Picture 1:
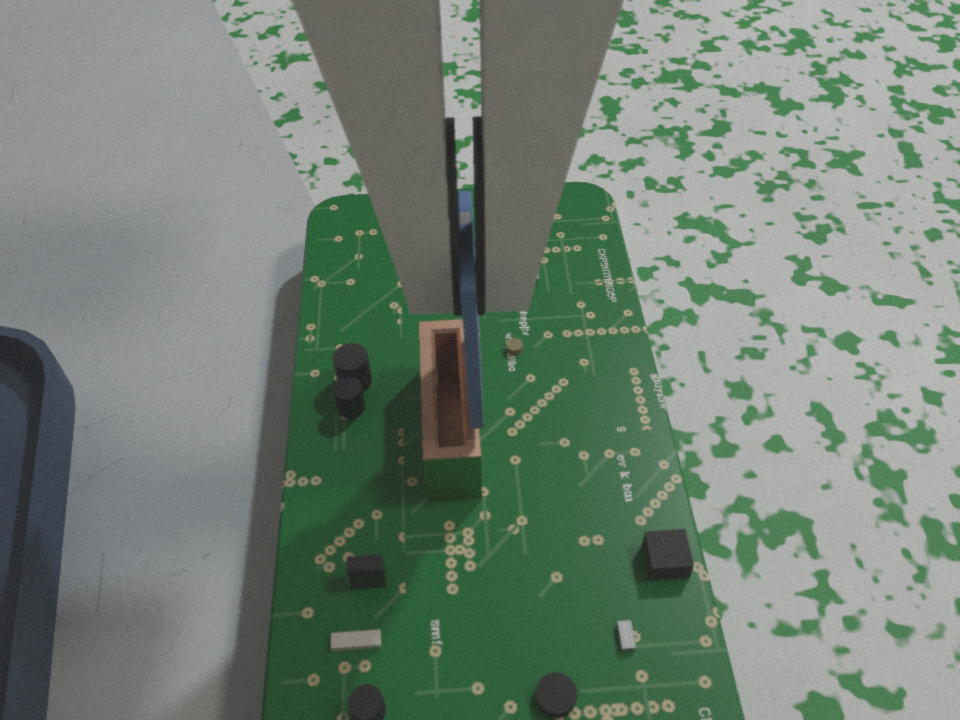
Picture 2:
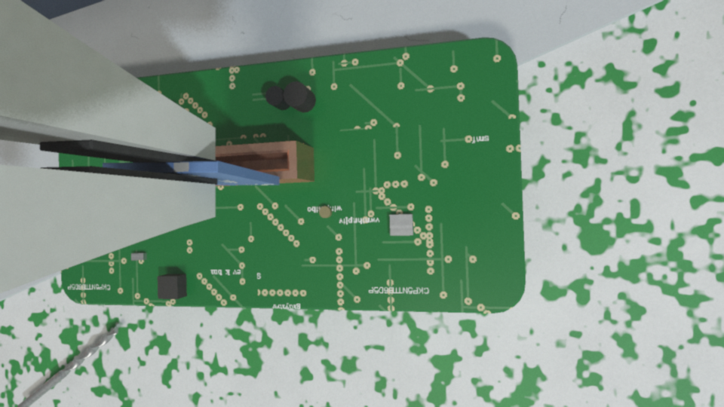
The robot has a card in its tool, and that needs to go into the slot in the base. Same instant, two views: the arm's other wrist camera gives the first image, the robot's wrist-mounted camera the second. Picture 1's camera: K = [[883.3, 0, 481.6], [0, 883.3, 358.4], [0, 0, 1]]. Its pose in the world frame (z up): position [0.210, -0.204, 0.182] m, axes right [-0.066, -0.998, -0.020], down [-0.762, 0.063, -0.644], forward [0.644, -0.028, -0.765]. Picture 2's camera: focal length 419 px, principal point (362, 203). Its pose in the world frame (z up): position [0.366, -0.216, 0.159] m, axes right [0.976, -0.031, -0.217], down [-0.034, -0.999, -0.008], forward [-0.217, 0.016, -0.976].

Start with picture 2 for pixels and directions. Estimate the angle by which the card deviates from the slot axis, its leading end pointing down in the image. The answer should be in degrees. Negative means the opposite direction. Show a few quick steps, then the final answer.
Leading end at (236, 181)
30 mm back along its center line: (164, 168)
If it were straight, that would be at (157, 171)
The difference has a component of 4.5 px up in the image
At about 5.17 px/mm, that's 4.5 / 5.17 = 0.9 mm
Its back end leans asin(0.9 / 30) = 2° that way, so its leading end points down in the image
Answer: 2

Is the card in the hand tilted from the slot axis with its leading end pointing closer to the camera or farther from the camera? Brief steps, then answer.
If it were straight, the card would be seen about 29° from end-on
It's seen about 27° from end-on
Its back end leans 29 - 27 = 2° closer to the camera, so its leading end points farther from the camera
Answer: farther

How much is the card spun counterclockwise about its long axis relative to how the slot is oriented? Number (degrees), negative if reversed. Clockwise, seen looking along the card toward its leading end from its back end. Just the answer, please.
-2

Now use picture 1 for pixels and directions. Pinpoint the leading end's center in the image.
(475, 377)

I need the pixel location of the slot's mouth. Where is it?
(448, 384)

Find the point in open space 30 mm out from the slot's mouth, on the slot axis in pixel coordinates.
(438, 264)

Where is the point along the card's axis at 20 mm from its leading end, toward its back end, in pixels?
(470, 295)

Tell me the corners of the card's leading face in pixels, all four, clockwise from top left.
(468, 330), (479, 329), (483, 429), (471, 429)

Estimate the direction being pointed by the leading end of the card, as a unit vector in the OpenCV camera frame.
[0.04, 0.68, 0.73]

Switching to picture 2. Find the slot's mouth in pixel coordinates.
(240, 162)

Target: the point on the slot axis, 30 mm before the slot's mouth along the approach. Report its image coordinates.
(165, 147)

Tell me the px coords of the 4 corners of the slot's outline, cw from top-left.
(197, 157), (286, 151), (286, 168), (197, 173)

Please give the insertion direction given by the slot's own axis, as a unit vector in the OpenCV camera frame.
[0.22, 0.01, 0.98]

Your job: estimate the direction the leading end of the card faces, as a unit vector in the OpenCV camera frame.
[0.16, 0.03, 0.99]

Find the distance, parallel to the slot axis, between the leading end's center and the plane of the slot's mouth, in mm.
2.1 mm

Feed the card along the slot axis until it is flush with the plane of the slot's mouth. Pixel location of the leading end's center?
(240, 181)

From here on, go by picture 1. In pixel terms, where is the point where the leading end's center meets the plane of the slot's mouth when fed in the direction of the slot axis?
(476, 384)

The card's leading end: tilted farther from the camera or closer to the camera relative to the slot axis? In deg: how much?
3° closer

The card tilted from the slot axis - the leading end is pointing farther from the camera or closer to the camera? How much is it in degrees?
3° closer
